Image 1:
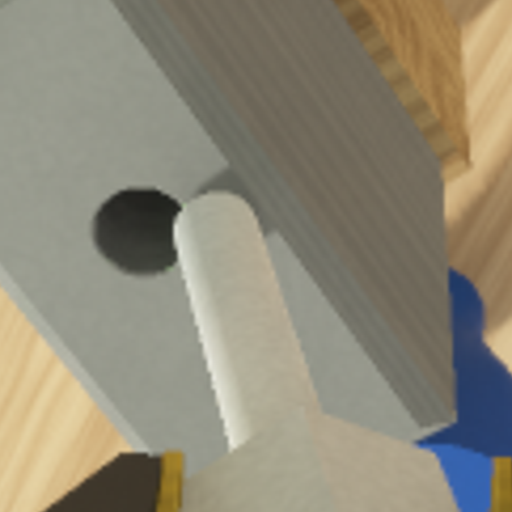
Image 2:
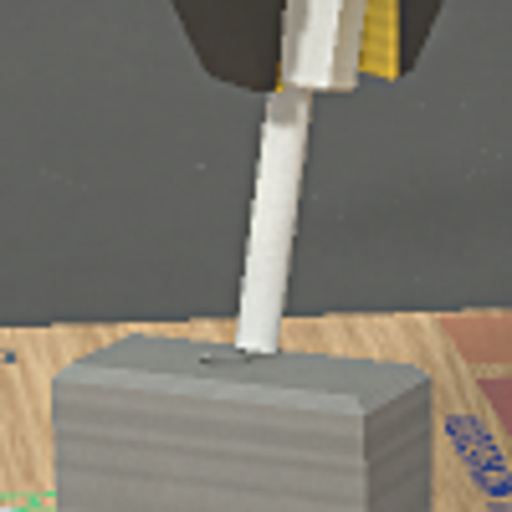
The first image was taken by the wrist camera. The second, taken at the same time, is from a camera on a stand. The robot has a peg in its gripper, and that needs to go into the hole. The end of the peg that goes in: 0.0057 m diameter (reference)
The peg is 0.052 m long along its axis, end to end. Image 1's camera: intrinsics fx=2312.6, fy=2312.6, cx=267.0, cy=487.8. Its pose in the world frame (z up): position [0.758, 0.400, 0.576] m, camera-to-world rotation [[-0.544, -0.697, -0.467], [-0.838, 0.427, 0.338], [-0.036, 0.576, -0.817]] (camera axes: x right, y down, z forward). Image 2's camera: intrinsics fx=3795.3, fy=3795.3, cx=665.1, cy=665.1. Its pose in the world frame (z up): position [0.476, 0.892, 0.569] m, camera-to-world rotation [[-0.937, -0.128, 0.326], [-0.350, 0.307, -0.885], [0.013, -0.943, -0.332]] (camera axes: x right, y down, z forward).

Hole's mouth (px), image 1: x=142, y=232
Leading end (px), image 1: x=215, y=230
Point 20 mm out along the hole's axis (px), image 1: x=116, y=392
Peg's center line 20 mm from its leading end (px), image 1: x=261, y=382
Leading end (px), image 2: x=256, y=348
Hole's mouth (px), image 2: x=226, y=359
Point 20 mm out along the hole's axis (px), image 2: x=222, y=212
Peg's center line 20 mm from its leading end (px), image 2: x=276, y=200
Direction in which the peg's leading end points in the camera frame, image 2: [-0.15, 0.97, 0.20]
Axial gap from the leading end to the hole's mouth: 1 mm
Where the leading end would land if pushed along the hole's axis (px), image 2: x=256, y=353
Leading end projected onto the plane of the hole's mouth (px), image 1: x=216, y=225
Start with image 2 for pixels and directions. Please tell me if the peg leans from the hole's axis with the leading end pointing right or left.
Left
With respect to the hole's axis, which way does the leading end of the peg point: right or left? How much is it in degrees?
9° left
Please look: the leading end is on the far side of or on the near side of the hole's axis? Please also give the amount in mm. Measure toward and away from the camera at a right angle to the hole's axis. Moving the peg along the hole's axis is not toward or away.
3 mm to the far side
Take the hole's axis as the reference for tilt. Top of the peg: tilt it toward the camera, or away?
Toward
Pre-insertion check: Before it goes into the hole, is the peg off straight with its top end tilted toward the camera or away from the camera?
Its top end is tilted 7° away from the camera.
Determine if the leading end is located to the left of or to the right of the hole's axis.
Right
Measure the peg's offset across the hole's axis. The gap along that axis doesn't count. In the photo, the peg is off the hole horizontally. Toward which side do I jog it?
The left side
